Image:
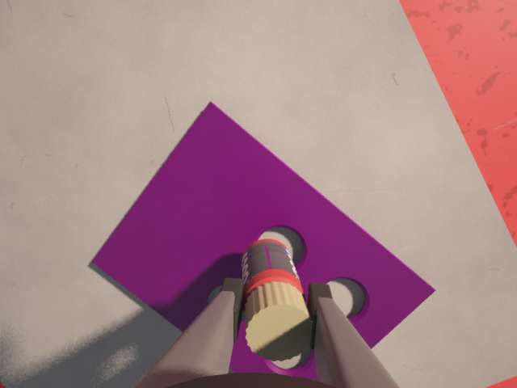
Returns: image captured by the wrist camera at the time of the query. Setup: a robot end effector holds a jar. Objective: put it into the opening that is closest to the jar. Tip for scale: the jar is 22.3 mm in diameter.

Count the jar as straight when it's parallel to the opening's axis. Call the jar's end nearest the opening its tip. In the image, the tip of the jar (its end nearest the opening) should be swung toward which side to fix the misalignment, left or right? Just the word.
right

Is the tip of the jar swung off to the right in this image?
No.

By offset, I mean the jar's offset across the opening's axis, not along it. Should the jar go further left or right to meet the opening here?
right

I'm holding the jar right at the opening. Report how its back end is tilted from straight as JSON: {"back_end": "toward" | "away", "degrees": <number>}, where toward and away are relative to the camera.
{"back_end": "away", "degrees": 4.2}

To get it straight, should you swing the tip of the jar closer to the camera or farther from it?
farther

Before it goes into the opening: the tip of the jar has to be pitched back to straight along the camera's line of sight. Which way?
Away from the lens
